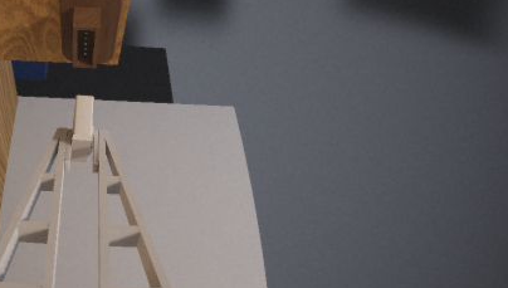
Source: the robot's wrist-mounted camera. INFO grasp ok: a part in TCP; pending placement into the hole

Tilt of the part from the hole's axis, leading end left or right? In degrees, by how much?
Right, 1°

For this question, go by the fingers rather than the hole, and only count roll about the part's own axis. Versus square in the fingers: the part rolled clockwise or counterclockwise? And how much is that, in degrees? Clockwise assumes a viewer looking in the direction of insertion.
Clockwise, 3°

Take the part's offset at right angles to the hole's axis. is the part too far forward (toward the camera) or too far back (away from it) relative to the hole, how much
too far back, 3.5 mm
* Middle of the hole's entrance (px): (85, 49)
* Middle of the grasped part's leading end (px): (82, 109)
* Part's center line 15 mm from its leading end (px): (80, 143)
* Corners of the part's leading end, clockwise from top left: (76, 94), (93, 96), (87, 122), (73, 121)
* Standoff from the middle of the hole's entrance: 27.9 mm
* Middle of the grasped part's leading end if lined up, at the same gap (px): (82, 106)
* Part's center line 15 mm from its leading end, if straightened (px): (80, 143)
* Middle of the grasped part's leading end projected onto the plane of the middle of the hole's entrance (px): (85, 53)
